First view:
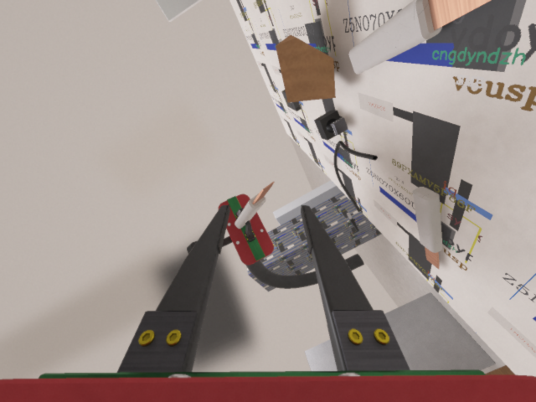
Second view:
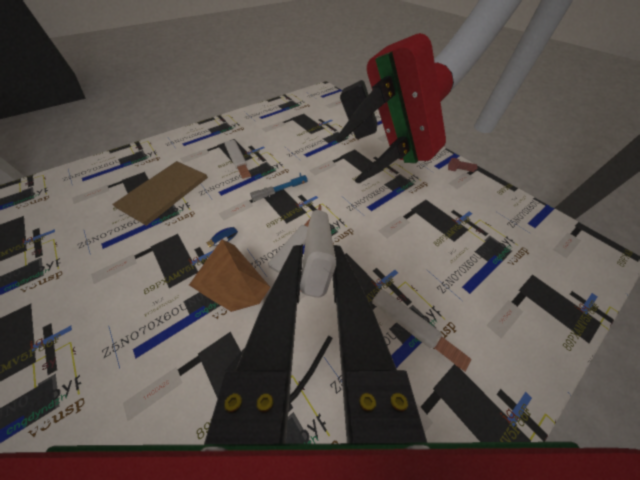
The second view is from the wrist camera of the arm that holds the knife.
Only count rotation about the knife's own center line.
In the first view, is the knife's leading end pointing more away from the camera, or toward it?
toward
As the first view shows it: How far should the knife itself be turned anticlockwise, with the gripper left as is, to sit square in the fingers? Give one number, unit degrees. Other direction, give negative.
-15
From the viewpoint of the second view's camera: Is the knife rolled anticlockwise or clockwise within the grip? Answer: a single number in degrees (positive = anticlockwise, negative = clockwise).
-15
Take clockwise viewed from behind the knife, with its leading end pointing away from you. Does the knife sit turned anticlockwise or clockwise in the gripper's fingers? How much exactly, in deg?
clockwise, 15 deg
